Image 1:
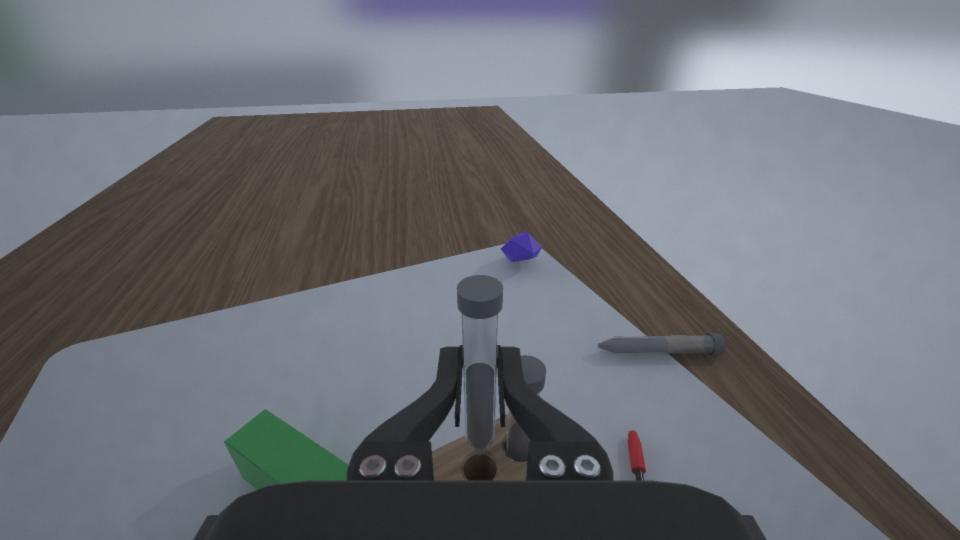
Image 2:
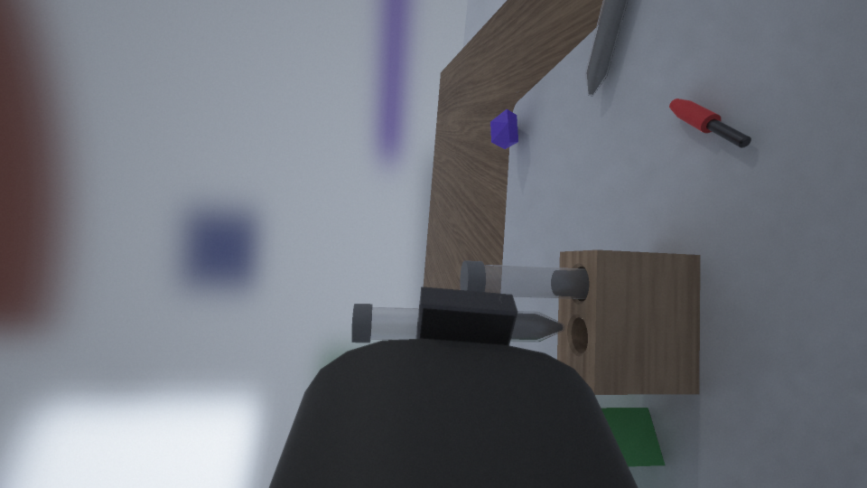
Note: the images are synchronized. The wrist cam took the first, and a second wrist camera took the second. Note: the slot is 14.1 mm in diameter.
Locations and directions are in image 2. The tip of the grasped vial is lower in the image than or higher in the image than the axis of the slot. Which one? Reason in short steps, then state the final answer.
Tip at (563, 327), slot at (577, 335)
Gap along the axis ≈ 3.9 mm
Pushed straight in, it lands at (572, 327)
Its miss has a component of 7.5 px up in the image
Scale that way ≈ 2.52 px/mm
Offset = 7.5 / 2.52 = 3.0 mm
=> higher
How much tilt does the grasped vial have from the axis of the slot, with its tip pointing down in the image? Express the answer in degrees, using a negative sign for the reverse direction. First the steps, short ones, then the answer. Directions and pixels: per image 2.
Tip at (563, 327)
50 mm back along its center line: (443, 324)
If it were straight, that would be at (443, 324)
The difference has a component of 0.0 px up in the image
At about 2.59 px/mm, that's 0.0 / 2.59 = 0.0 mm
Its rear end leans asin(0.0 / 50) = 0° that way
=> 0
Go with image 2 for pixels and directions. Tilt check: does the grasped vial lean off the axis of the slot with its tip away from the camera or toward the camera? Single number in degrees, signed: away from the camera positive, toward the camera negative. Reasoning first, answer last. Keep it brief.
If it were straight, the grasped vial would be seen about 64° from end-on
It's seen about 64° from end-on
Its rear end leans 64 - 64 = 0°
=> 0
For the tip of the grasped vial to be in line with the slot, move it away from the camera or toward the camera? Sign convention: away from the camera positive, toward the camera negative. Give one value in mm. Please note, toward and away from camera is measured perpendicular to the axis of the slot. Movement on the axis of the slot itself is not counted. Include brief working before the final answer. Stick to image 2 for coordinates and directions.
Image 2: tip at (563, 327), slot at (577, 335)
Image 1: tip at (479, 451), slot at (480, 467)
Let g be the gap along the axis, d the offset away from image 2's camera, and s the offset downward in image 2
s ≈ -3.0 mm
In image 2 it looks 5.1 mm out along the axis: 0.88 g + 0.47 d = 5.1
In image 1 it looks -0.1 mm across the axis (right is positive): -0.64 d - 0.77 s = -0.1
Solving: g = 3.8 mm, d = 3.8 mm
=> -3.8
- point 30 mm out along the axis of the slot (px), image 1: (480, 421)
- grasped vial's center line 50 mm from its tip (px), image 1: (479, 367)
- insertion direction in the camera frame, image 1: [0.00, 0.84, 0.54]
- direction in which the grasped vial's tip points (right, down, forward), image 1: [0.00, 0.84, 0.54]
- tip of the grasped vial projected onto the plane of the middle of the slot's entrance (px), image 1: (479, 457)
